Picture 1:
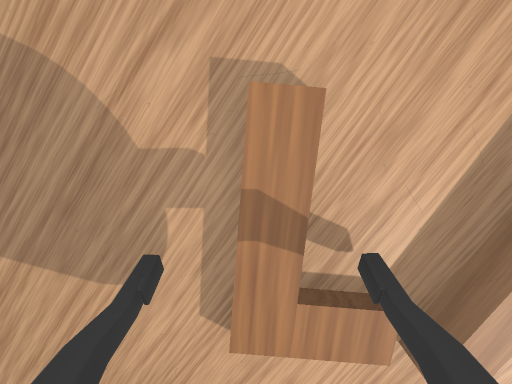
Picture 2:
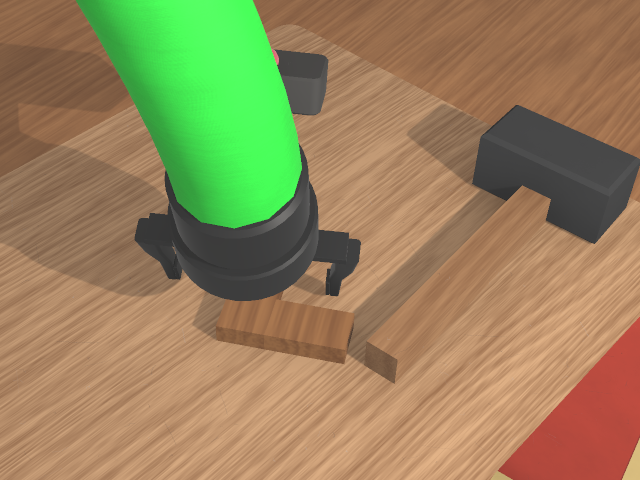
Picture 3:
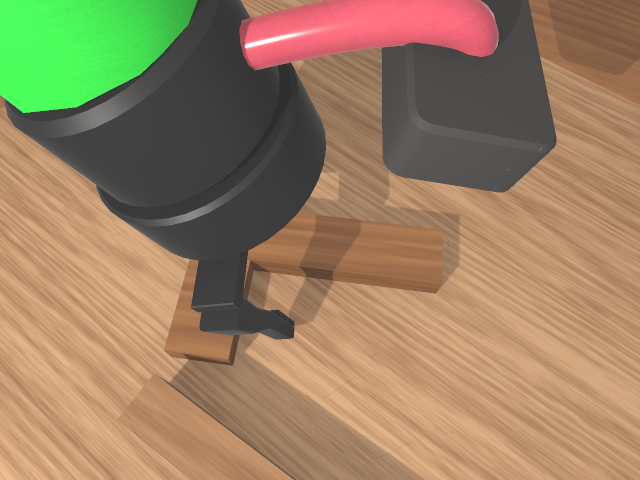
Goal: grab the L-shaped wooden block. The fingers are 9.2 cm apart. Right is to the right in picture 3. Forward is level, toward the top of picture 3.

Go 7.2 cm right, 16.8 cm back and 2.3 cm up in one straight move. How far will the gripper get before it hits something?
About 4.0 cm
